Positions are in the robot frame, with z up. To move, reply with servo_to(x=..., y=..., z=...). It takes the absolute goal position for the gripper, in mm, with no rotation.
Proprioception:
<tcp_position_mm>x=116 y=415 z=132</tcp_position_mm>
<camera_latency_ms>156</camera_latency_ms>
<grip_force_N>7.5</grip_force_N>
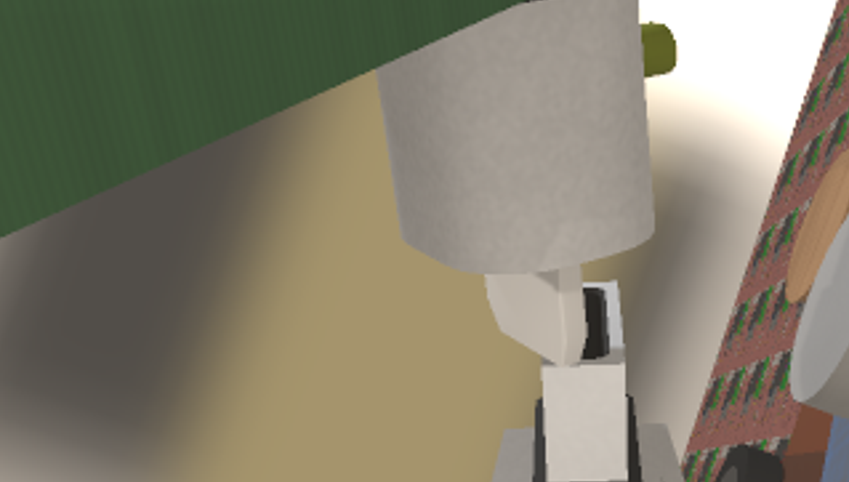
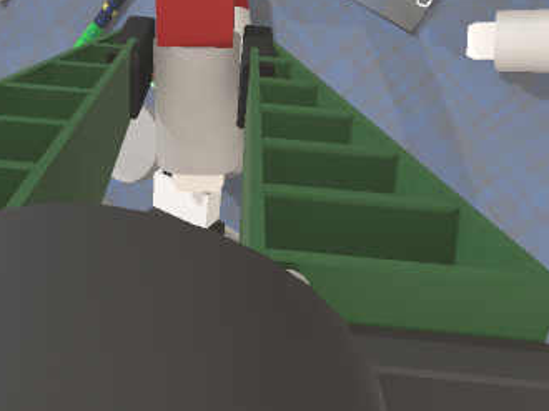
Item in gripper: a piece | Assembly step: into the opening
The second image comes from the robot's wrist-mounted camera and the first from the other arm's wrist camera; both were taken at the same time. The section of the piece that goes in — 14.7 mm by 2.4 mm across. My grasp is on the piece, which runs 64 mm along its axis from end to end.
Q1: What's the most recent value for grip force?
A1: 7.5 N
